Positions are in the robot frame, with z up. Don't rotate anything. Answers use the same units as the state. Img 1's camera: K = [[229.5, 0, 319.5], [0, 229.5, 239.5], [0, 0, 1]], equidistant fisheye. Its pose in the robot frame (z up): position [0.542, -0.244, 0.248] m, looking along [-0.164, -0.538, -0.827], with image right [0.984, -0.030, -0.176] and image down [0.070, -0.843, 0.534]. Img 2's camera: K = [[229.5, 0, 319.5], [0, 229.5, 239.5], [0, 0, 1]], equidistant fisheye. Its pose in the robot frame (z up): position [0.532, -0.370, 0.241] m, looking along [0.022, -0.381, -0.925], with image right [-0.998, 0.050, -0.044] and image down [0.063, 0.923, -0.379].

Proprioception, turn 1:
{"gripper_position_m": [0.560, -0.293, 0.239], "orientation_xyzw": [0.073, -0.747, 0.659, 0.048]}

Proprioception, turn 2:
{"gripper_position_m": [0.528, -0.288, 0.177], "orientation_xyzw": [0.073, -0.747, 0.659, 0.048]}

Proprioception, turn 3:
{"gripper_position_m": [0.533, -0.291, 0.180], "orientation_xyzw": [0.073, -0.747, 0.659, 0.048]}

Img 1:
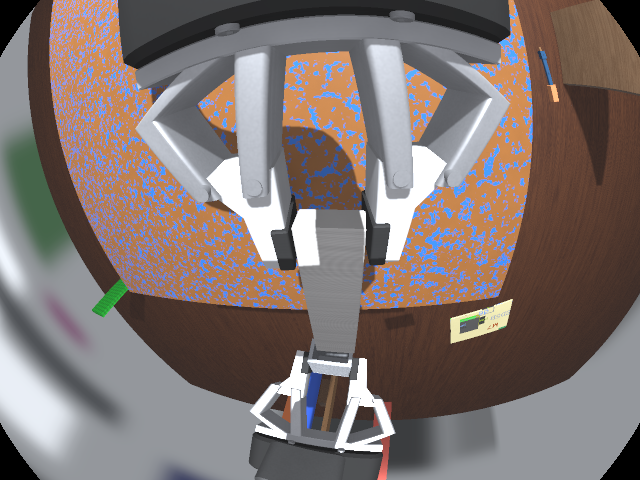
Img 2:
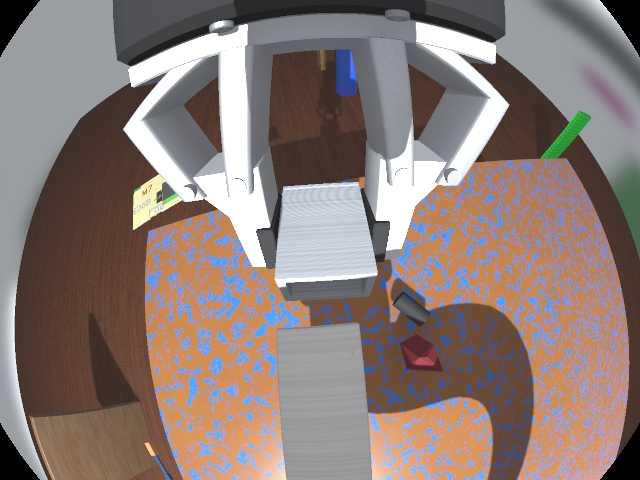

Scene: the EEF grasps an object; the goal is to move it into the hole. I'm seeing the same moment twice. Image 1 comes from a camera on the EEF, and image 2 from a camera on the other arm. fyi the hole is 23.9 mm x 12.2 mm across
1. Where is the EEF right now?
[0.533, -0.291, 0.180]

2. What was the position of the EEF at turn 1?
[0.560, -0.293, 0.239]
